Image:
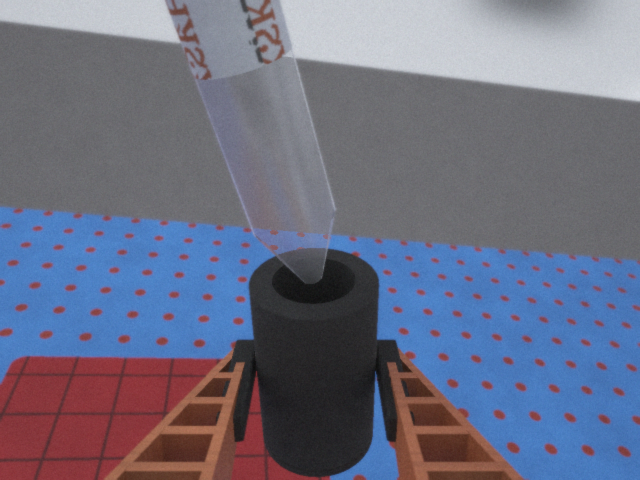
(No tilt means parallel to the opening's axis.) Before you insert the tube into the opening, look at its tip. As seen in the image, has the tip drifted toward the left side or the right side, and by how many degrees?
The right side, 13 degrees

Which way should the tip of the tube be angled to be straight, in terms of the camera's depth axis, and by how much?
Toward the camera, 5°

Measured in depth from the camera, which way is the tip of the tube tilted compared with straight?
Away from the camera

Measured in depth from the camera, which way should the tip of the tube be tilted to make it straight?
Toward the camera
